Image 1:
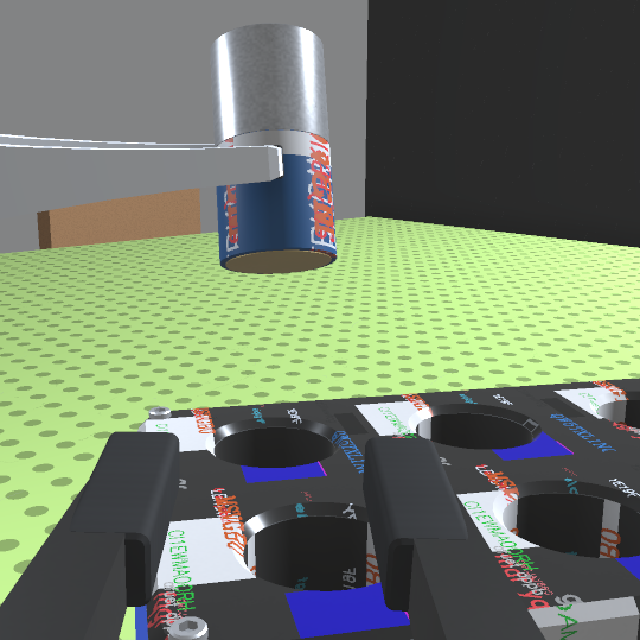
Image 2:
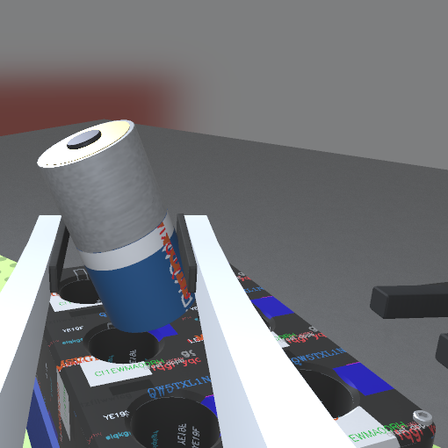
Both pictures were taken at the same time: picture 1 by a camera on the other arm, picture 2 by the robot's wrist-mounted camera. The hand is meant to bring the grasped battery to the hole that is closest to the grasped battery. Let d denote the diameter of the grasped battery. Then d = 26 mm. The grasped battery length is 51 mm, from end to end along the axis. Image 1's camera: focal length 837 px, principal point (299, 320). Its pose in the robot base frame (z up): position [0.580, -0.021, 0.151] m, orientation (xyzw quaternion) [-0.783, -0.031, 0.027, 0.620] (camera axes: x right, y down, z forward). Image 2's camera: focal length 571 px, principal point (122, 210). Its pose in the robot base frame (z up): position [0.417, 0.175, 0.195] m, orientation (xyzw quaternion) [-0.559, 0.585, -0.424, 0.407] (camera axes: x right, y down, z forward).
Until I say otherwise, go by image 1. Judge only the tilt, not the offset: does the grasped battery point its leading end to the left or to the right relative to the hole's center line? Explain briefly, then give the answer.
Leading end at (278, 263)
50 mm back along its center line: (266, 49)
If it were straight, that would be at (276, 24)
The difference has a component of 10.3 px to the left
At about 4.58 px/mm, that's 10.3 / 4.58 = 2.2 mm
Its top leans asin(2.2 / 50) = 3° that way, so its leading end points to the right
Final answer: Right
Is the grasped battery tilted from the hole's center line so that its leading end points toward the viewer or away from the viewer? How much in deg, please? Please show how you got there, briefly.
If it were straight, the grasped battery would be seen about 81° from end-on
It's seen about 102° from end-on
Its top leans 102 - 81 = 21° away from the viewer, so its leading end points toward the viewer
Final answer: 21 degrees toward
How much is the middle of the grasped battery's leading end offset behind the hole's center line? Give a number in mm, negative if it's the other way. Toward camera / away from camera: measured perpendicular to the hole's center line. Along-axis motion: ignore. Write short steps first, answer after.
Image 1: leading end at (278, 263), hole at (274, 440)
Image 2: leading end at (153, 302), hole at (175, 419)
Let g be the gap along the axis, d the offset away from image 1's camera, and s the offset to the right in image 1
s ≈ 1.4 mm
In image 1 it looks 38.8 mm out along the axis: 0.93 g + 0.36 d = 38.8
In image 2 it looks -7.2 mm across the axis (right is positive): -0.97 d - 0.26 s = -7.2
Solving: g = 39.0 mm, d = 7.0 mm
Final answer: 7.0
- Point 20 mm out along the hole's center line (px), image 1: (273, 354)
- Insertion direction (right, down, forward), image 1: [0.00, 0.97, 0.23]
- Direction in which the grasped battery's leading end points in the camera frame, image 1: [0.06, 0.99, -0.14]
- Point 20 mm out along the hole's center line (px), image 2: (177, 361)
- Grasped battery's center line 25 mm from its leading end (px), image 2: (121, 227)
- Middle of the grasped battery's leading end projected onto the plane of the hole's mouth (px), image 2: (151, 419)
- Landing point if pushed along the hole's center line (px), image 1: (280, 429)
